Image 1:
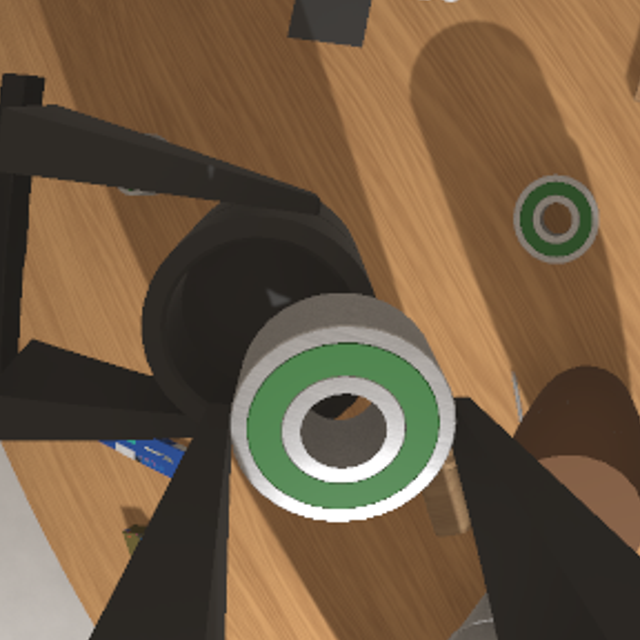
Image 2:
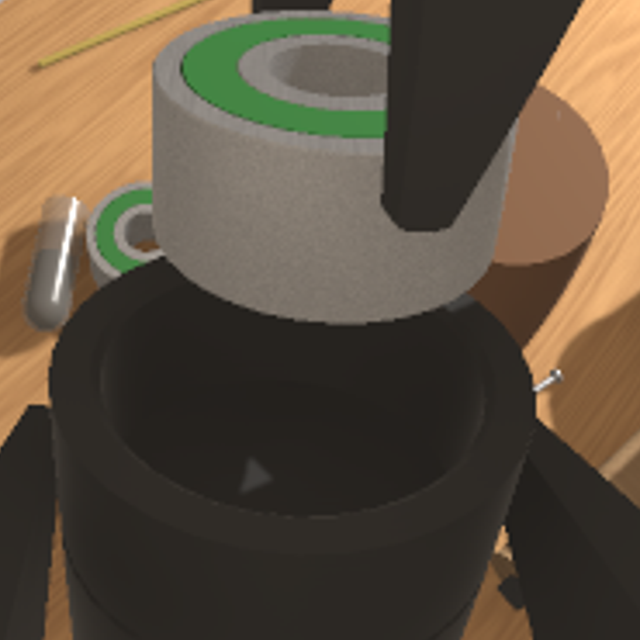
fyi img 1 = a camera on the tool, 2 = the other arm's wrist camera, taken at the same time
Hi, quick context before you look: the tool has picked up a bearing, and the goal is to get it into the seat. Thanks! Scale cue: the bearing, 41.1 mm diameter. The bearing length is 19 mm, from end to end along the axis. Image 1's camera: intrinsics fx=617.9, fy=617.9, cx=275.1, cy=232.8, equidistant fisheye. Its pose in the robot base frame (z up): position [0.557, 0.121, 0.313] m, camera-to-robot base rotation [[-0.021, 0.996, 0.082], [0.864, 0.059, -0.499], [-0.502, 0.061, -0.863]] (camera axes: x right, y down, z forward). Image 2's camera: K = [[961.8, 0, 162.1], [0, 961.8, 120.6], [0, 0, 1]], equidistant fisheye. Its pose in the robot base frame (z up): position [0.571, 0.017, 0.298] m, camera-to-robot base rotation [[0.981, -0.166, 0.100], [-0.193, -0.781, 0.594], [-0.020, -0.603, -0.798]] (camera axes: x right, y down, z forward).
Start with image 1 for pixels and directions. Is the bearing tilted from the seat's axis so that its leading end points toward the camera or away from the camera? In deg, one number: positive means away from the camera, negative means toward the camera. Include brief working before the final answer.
Leading end at [339, 387]
10 mm back along its center line: [341, 409]
If it were straight, that would be at [341, 409]
The difference has a component of 0.3 px toward the camera
At about 4.56 px/mm, that's 0.3 / 4.56 = 0.1 mm
Its tail end leans asin(0.1 / 10) = 1° that way, so its leading end points away from the camera
So: 1
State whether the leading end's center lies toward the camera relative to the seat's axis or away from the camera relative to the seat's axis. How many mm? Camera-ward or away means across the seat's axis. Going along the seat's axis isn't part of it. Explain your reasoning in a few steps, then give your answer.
Image 1: leading end at [339, 387], seat at [259, 336]
Image 2: leading end at [324, 219], seat at [295, 366]
Let g be the gap along the axis, d the offset away from image 1's camera, and s the offset to the right in image 1
s ≈ 17.0 mm
In image 1 it looks 7.4 mm out along the axis: 0.36 g + 0.92 d - 0.16 s = 7.4
In image 2 it looks 17.7 mm out along the axis: 0.78 g + 0.21 d + 0.59 s = 17.7
Solving: g = 7.7 mm, d = 8.0 mm
So: 8.0 mm away
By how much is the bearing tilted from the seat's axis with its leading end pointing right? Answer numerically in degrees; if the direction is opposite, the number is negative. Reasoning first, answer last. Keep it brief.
Leading end at [339, 387]
10 mm back along its center line: [341, 409]
If it were straight, that would be at [341, 409]
The difference has a component of 0.4 px left
At about 5.18 px/mm, that's 0.4 / 5.18 = 0.1 mm
Its tail end leans asin(0.1 / 10) = 1° that way, so its leading end points right
So: 1
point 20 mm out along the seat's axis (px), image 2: [310, 203]
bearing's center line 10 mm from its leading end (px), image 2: [331, 144]
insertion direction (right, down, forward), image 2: [-0.01, 0.91, 0.42]
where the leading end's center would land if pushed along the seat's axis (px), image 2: [319, 272]
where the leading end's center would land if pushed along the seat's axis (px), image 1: [337, 372]
